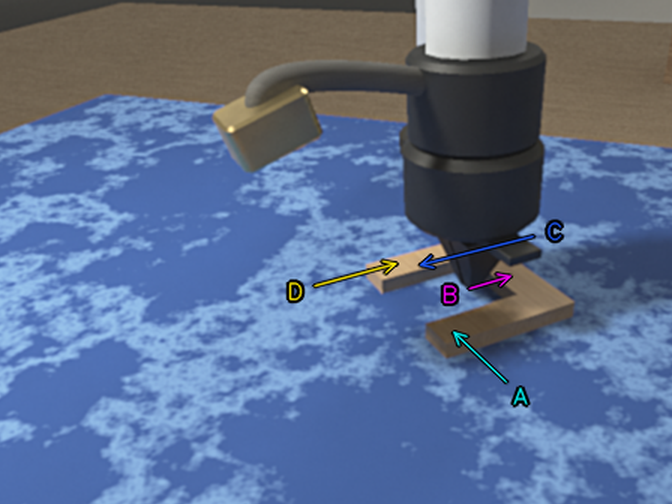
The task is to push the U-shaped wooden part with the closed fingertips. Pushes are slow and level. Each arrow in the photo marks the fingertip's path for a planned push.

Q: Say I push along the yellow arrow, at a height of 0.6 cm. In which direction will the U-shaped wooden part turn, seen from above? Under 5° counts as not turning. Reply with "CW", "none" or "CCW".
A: CW

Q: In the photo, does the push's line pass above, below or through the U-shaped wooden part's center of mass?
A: Above it

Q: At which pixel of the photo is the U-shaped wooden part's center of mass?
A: (475, 286)

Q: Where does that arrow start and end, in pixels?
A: From (314, 285) to (395, 263)
